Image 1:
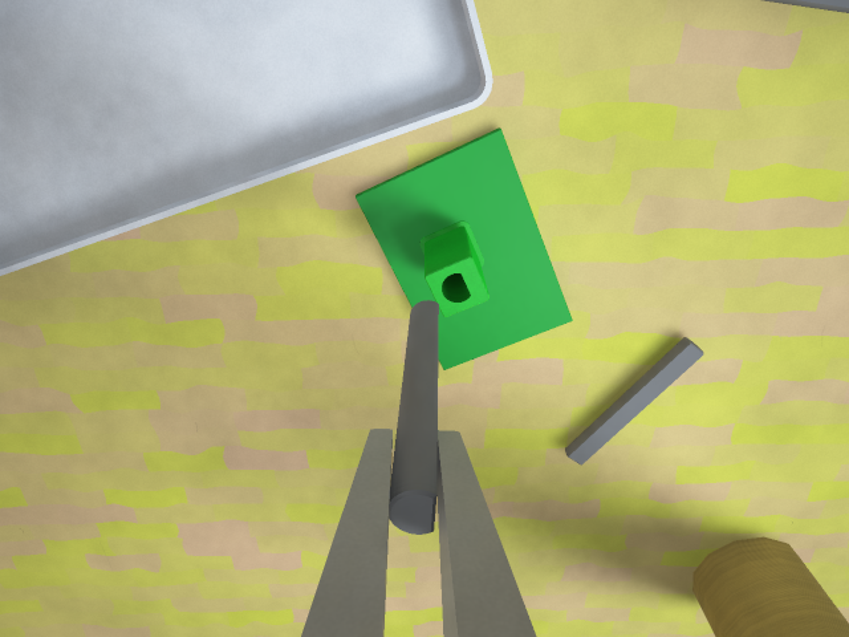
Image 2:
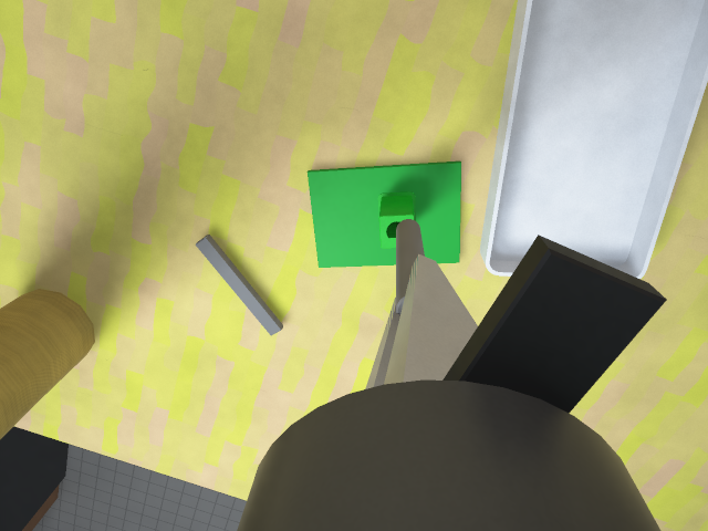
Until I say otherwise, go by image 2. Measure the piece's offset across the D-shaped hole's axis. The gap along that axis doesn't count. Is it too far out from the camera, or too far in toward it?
Too far in toward the camera, 10.1 mm.

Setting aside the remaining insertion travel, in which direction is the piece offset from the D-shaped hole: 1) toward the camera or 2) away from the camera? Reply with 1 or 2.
1

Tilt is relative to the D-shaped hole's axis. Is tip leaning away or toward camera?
away

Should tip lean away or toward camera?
toward

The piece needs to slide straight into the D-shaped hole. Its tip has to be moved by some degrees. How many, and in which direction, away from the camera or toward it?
2 degrees, toward the camera.

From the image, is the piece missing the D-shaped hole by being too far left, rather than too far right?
No

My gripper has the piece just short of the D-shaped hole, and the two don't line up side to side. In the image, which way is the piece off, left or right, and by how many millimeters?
Right, 5.9 mm

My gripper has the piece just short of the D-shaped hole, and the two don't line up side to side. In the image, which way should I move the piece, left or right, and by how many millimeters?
Left, 5.9 mm

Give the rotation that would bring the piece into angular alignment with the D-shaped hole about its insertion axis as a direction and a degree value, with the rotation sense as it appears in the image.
anticlockwise 27 deg

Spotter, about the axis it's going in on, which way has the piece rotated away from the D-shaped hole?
Clockwise

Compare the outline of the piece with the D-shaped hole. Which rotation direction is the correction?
Counterclockwise
